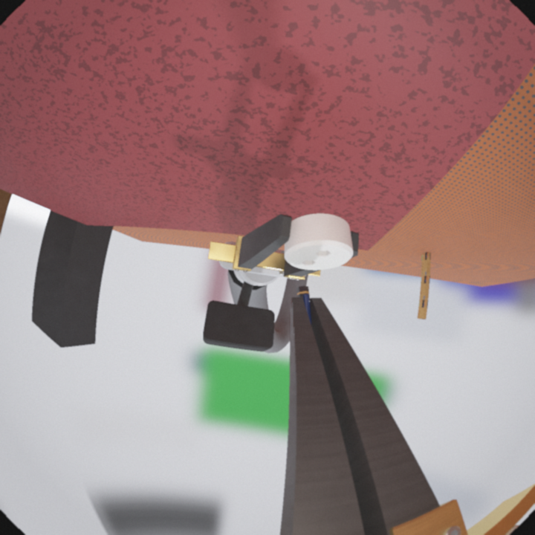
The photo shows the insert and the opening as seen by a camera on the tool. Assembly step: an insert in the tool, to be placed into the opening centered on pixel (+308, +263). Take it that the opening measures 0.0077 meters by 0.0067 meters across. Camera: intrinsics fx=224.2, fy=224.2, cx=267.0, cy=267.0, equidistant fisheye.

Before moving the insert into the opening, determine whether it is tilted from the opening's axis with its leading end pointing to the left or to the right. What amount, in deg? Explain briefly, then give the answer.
Leading end at (302, 287)
10 mm back along its center line: (304, 305)
If it were straight, that would be at (302, 305)
The difference has a component of 1.9 px to the right
At about 1.88 px/mm, that's 1.9 / 1.88 = 1.0 mm
Its back end leans asin(1.0 / 10) = 6° that way, so its leading end points to the left
Answer: Left, 6 degrees
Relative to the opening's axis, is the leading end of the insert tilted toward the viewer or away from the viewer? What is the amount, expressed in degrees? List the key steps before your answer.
If it were straight, the insert would be seen about 74° from end-on
It's seen about 77° from end-on
Its back end leans 77 - 74 = 3° away from the viewer, so its leading end points toward the viewer
Answer: Toward, 3 degrees
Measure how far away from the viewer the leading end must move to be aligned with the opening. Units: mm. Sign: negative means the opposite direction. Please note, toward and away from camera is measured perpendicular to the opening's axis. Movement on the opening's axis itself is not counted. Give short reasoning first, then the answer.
Leading end at (302, 287), opening at (308, 263)
Gap along the axis ≈ 12.5 mm
Pushed straight in, it lands at (302, 265)
Its miss has a component of 2.4 px away from the viewer
Scale that way ≈ 0.66 px/mm
Offset = 2.4 / 0.66 = 3.6 mm
Answer: -3.6
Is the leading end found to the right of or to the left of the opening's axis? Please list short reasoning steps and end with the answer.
Leading end at (302, 287), opening at (308, 263)
Gap along the axis ≈ 12.5 mm
Pushed straight in, it lands at (302, 265)
Its miss has a component of 6.8 px to the left
Scale that way ≈ 1.8 px/mm
Offset = 6.8 / 1.8 = 3.8 mm
Answer: Left
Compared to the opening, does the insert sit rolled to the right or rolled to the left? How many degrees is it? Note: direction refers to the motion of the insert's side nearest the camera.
Hard to tell from this view: probably between 39 degrees left and 1 degree left. A closer look or another angle would help.
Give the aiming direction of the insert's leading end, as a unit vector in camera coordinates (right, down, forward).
[-0.08, -0.94, 0.32]
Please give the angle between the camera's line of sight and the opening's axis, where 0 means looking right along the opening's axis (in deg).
68 degrees
